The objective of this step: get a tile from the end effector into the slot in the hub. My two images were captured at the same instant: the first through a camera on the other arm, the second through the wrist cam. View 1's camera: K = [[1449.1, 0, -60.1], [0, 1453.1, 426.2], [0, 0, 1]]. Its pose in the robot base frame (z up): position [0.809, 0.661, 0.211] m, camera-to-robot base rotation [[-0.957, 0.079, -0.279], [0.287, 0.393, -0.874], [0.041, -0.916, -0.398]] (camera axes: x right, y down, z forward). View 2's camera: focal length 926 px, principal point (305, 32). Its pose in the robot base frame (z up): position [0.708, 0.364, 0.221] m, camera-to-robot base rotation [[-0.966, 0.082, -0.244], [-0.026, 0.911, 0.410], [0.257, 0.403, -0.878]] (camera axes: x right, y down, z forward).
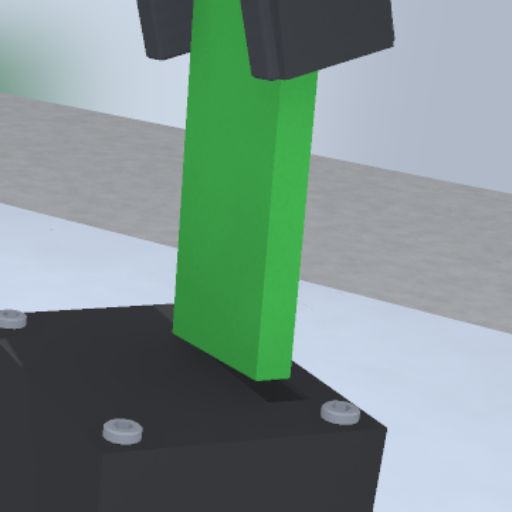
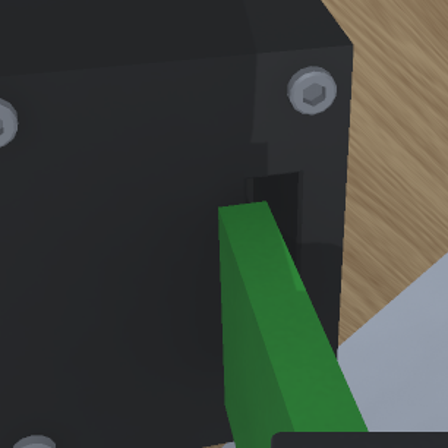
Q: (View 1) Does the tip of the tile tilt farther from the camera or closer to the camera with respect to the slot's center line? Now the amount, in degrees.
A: Closer, 4°
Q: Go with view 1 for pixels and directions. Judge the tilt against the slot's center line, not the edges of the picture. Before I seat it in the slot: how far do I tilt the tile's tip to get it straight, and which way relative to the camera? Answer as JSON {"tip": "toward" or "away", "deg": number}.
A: {"tip": "away", "deg": 4}
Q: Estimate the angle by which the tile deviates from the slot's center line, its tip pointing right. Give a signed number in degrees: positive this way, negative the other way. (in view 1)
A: 3
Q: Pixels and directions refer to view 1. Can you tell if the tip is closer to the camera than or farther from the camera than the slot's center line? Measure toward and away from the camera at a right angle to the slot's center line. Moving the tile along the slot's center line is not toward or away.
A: Closer
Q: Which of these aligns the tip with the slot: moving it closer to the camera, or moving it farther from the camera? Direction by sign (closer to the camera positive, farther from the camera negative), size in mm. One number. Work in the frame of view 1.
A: -3.9
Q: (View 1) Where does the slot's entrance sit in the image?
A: (244, 365)
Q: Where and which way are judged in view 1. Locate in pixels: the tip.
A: (228, 355)
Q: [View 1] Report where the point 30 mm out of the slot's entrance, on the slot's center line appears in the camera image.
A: (266, 200)
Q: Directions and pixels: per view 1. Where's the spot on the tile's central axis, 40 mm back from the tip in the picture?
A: (246, 122)
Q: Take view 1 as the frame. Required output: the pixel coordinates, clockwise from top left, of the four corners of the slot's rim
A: (187, 336), (220, 334), (307, 398), (270, 401)
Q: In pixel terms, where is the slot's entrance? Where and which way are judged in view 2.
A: (272, 275)
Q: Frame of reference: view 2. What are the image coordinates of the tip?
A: (244, 305)
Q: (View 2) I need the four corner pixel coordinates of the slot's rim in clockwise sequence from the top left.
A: (247, 180), (299, 174), (294, 359), (247, 368)
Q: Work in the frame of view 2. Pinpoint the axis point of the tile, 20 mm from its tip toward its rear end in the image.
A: (278, 408)
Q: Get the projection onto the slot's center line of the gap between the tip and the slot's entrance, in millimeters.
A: 3.0 mm
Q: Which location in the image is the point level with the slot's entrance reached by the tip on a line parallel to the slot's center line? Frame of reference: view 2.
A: (240, 291)
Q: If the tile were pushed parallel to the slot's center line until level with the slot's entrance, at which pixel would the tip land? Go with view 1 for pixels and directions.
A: (226, 371)
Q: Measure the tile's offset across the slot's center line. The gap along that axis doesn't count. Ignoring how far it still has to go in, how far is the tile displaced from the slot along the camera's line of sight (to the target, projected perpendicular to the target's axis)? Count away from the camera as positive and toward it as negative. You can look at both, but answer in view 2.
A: +0.7 mm
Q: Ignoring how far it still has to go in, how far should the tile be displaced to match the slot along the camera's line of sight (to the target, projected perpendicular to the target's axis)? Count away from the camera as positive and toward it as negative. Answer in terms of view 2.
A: -0.7 mm
